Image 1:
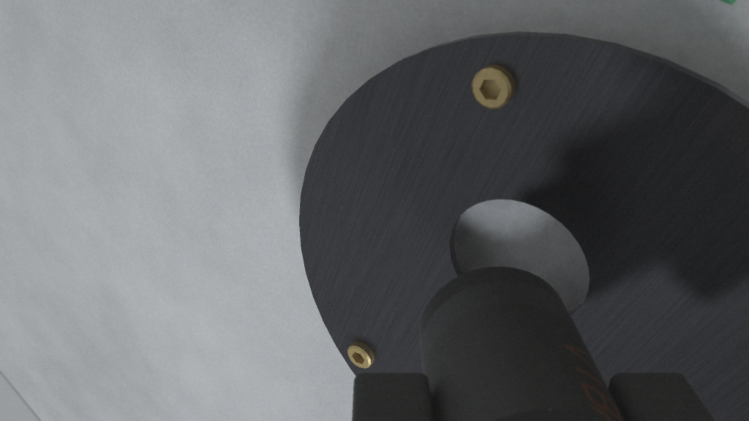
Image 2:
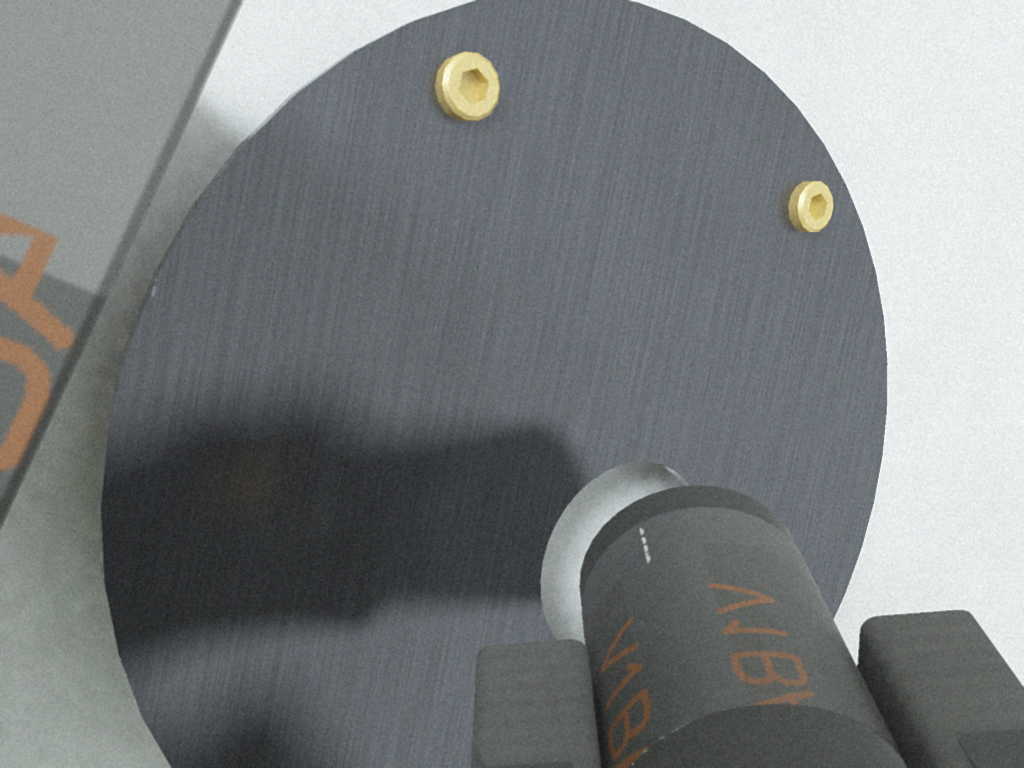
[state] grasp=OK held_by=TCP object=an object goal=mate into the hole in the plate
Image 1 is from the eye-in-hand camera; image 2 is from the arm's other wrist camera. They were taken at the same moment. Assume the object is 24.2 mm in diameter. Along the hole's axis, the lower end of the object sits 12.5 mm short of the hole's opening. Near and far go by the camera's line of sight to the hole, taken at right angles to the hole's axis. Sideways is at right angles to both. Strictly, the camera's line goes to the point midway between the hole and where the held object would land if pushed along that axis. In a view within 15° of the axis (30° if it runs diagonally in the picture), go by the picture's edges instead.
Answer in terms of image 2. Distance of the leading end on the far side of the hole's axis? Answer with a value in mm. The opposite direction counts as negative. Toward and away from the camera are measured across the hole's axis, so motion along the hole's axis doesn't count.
-3.4
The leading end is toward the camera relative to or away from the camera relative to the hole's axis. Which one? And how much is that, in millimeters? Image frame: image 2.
Toward, 3.4 mm
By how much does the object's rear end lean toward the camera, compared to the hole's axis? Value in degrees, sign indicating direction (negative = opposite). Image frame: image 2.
21.1
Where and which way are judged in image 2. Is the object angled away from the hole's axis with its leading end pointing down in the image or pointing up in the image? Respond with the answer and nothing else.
Up
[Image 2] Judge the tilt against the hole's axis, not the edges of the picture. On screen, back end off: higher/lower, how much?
Lower, 27.0°
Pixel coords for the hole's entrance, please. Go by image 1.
[515, 264]
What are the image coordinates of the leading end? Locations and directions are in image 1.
[491, 324]
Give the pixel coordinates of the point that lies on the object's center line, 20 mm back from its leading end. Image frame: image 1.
[516, 407]
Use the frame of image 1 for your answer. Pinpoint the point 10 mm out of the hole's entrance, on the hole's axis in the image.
[492, 296]
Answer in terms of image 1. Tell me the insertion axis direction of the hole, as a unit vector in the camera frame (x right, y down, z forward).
[0.54, -0.46, 0.71]
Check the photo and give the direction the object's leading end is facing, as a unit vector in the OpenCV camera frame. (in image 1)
[0.00, -0.40, 0.92]
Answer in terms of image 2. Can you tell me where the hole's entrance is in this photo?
[627, 563]
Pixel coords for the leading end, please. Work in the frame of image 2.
[686, 570]
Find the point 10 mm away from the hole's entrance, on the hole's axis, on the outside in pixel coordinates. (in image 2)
[682, 591]
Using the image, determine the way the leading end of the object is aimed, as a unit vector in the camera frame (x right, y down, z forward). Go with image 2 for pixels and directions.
[0.00, -0.40, 0.92]
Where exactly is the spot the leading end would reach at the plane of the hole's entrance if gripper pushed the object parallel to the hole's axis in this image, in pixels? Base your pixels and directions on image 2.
[617, 537]
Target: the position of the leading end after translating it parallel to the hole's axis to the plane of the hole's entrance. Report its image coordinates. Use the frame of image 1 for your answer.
[519, 284]
